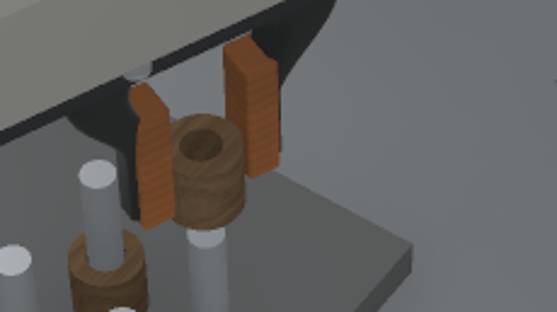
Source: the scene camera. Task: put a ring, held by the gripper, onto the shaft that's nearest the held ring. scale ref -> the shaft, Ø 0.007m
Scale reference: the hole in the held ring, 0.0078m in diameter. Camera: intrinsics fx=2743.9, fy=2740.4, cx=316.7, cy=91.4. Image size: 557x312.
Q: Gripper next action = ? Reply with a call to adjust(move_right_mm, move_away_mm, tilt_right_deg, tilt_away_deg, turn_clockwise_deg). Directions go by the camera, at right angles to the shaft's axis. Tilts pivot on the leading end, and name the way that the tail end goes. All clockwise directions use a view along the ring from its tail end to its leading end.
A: adjust(0.0, 0.0, 0, 0, 0)
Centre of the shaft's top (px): [206, 233]
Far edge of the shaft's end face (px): [205, 218]
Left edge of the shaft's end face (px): [187, 234]
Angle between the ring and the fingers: 0 degrees
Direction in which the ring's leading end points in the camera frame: [0.01, 0.68, 0.74]
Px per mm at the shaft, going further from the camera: 4.2
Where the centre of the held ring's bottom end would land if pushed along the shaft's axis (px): [206, 233]
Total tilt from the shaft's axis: 0 degrees
